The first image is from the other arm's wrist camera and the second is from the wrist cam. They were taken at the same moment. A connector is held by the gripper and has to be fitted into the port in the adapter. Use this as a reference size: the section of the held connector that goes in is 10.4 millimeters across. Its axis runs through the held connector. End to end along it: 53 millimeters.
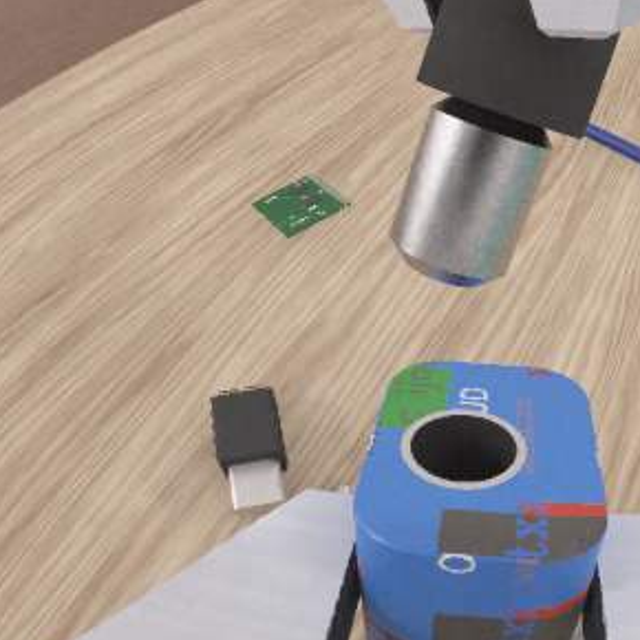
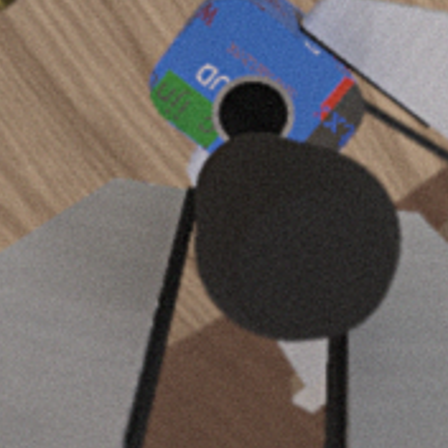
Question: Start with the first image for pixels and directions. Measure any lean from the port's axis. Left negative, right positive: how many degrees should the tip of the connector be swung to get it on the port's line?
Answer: 16°
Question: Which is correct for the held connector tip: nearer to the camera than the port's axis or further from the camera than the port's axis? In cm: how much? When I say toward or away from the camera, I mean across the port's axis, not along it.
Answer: nearer, 0.17 cm
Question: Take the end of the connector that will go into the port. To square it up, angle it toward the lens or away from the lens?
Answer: Away from the lens
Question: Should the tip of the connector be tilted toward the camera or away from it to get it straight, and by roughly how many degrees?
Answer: Away from the camera, 5°
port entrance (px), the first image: (463, 446)
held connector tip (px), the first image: (442, 267)
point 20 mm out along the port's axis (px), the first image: (475, 268)
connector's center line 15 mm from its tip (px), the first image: (503, 96)
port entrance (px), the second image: (253, 114)
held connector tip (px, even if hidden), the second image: (249, 181)
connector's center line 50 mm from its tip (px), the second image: (310, 258)
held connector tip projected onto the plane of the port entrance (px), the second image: (251, 134)
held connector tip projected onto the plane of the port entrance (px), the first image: (435, 456)
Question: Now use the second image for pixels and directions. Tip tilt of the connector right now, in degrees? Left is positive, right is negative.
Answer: +4°
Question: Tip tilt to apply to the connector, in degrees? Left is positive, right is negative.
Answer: -4°
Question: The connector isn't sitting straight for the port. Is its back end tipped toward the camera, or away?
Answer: Toward
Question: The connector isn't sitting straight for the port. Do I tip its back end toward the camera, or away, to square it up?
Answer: Away
